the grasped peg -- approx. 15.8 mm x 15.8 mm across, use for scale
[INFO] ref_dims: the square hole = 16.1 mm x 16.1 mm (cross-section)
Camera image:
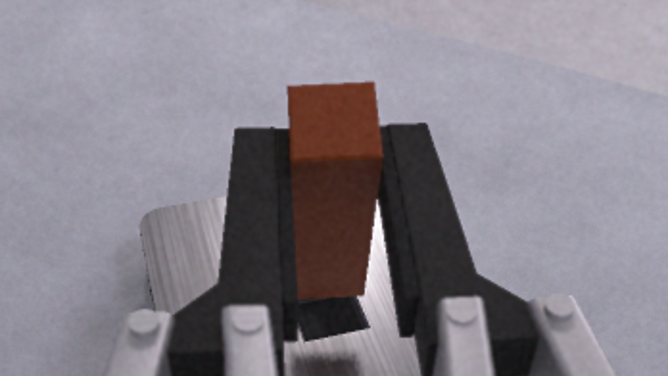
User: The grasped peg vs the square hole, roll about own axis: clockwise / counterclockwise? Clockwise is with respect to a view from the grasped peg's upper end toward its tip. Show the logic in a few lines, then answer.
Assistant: Across its tip, its midline runs from [298, 269] to [359, 266]
Matched to the square hole, that would run from [299, 275] to [358, 260]
So it's rolled about 13° clockwise
Answer: clockwise
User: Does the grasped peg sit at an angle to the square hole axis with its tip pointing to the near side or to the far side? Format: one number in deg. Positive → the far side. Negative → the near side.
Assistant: 22
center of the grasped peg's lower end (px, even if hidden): [328, 267]
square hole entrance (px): [327, 310]
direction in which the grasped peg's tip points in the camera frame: [0.03, 0.51, 0.86]
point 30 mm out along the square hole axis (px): [330, 223]
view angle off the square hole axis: 42°
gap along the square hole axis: 15.3 mm
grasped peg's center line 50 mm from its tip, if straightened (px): [333, 96]
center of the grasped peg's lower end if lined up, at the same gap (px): [329, 268]
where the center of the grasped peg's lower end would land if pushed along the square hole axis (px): [327, 310]
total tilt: 22°
